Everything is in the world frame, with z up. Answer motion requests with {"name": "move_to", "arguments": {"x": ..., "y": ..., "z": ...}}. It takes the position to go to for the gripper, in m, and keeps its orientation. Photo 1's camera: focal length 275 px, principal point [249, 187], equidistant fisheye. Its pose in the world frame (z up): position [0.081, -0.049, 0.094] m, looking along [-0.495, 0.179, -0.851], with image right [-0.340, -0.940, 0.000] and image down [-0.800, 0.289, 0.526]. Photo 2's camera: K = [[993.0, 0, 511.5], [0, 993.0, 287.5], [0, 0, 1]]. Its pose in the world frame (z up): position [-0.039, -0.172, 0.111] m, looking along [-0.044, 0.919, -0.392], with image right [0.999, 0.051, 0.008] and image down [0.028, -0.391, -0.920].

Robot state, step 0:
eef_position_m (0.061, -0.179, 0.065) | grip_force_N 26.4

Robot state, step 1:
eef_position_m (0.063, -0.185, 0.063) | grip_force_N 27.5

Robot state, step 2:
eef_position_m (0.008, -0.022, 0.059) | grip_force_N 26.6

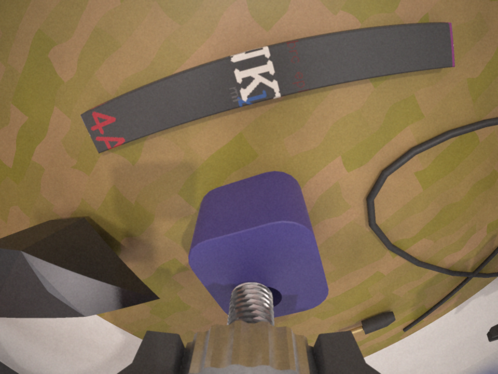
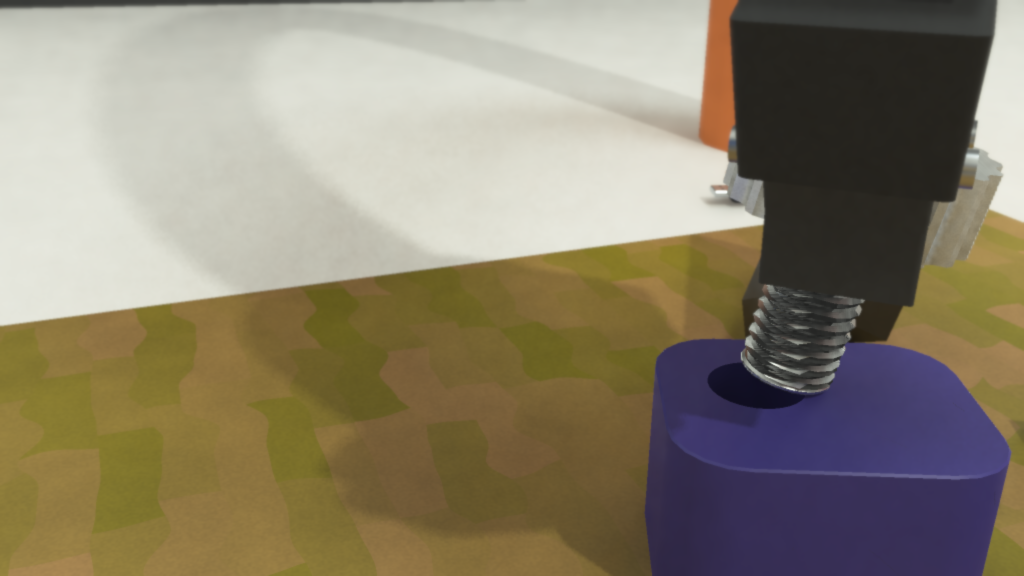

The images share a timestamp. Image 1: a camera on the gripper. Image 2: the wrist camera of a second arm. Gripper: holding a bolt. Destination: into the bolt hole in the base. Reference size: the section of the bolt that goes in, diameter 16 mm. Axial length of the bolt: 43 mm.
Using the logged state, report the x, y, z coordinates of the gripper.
(0.008, -0.022, 0.059)
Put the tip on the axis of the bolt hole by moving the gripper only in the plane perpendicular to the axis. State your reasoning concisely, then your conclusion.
Now at (0.008, -0.022, 0.059)
Move by (-0.005, -0.002, 0.000)
x: 0.008 - 0.005 = 0.003
y: -0.022 - 0.002 = -0.024
z: 0.059 + 0.000 = 0.059
Answer: {"name": "move_to", "arguments": {"x": 0.003, "y": -0.024, "z": 0.059}}
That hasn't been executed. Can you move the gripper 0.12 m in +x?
{"name": "move_to", "arguments": {"x": 0.128, "y": -0.022, "z": 0.059}}
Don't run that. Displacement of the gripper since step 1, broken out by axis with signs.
(-0.055, 0.163, -0.004)
